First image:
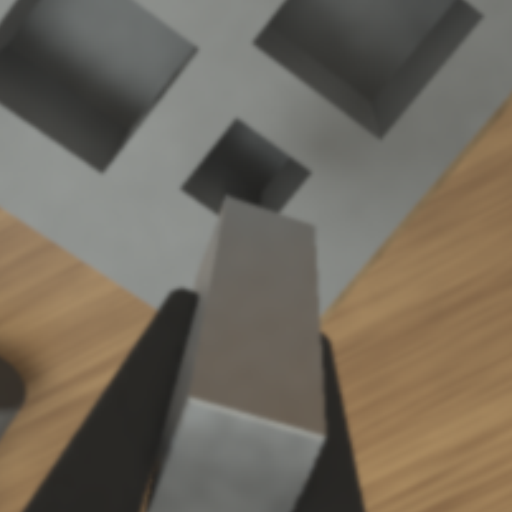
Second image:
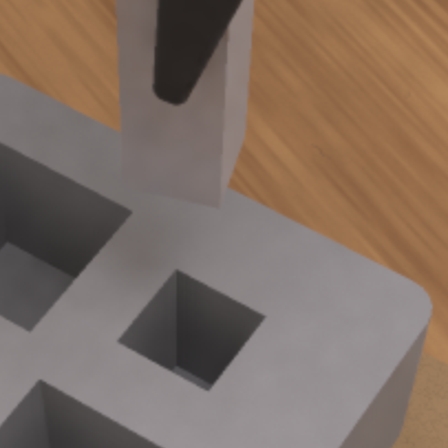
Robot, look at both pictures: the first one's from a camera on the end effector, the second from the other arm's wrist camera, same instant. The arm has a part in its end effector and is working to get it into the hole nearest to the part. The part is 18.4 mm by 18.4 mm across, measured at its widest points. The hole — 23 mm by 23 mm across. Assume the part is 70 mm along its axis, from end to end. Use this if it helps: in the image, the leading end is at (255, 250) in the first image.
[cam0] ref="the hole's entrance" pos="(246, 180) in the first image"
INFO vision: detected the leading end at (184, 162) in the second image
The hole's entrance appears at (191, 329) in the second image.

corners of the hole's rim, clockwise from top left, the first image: (236, 117), (312, 172), (255, 241), (179, 188)
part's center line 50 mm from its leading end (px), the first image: (242, 391)
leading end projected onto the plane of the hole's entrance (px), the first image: (265, 175)
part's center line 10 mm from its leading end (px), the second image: (185, 122)

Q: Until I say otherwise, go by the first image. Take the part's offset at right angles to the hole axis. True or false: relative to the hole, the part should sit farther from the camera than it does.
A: True

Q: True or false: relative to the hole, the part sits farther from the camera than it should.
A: False
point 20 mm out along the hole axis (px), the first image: (240, 211)
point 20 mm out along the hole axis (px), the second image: (192, 268)

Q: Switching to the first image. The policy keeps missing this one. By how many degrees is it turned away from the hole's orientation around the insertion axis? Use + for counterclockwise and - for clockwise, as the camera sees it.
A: 17°

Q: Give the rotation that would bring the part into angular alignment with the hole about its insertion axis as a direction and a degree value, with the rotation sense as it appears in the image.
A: clockwise 17 deg
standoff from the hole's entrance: 44.7 mm
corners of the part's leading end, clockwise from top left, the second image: (152, 118), (242, 138), (217, 208), (125, 186)
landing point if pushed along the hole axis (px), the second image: (183, 311)

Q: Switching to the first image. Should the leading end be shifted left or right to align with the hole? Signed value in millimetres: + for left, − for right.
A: 4.3

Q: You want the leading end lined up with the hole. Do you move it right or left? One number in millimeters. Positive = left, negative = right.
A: 4.3

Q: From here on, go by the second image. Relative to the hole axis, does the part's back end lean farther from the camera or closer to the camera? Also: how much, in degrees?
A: farther, 1°
